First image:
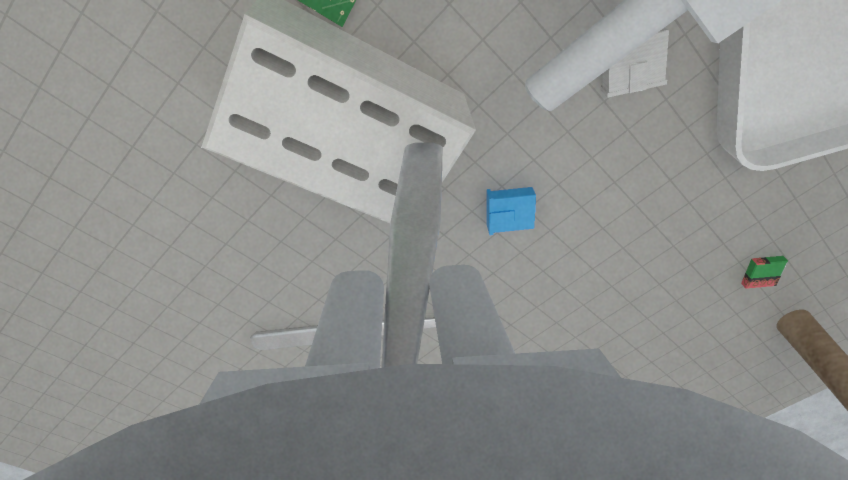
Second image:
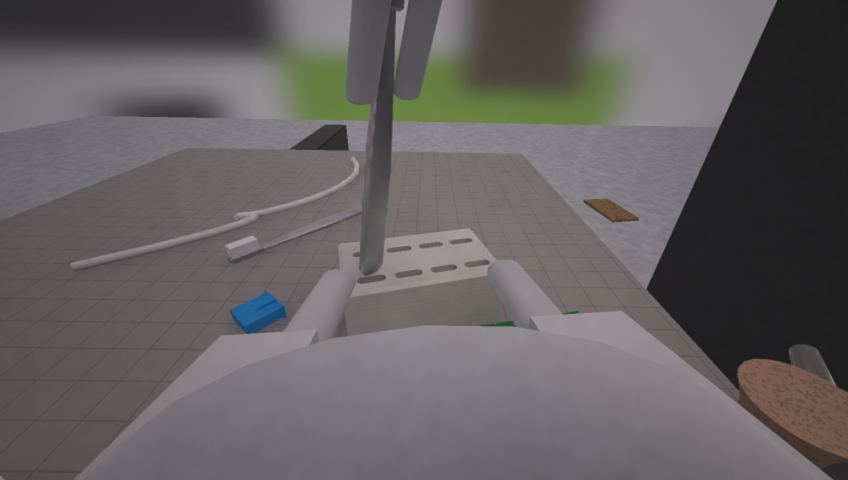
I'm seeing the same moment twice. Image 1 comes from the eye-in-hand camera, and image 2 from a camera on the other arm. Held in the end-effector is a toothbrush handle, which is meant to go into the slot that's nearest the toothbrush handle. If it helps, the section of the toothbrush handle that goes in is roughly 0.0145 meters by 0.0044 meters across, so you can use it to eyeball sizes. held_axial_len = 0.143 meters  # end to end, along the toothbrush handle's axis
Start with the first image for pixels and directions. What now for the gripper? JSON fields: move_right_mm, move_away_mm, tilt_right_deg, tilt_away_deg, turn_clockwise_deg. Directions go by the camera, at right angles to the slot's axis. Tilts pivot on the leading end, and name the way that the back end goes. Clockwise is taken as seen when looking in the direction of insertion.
{"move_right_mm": 1.9, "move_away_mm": -2.4, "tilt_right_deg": 6, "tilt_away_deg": 5, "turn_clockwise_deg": 30}

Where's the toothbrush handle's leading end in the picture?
[424, 145]

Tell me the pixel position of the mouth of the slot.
[427, 136]

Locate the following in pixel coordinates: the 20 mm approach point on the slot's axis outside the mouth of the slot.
[431, 161]

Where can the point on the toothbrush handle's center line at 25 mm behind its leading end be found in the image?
[420, 174]

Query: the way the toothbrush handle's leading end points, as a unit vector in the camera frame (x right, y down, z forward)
[0.06, -0.54, 0.84]

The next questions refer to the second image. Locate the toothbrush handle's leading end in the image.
[370, 272]

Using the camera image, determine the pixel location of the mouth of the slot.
[371, 279]

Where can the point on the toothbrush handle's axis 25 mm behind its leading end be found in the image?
[373, 231]

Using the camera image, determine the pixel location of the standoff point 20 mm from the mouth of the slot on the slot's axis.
[368, 247]

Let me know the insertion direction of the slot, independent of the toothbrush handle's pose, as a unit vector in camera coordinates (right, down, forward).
[-0.02, 0.86, 0.51]

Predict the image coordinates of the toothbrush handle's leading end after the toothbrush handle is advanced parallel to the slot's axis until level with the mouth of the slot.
[370, 275]

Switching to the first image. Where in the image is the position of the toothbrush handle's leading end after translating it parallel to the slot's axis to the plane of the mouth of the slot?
[423, 142]
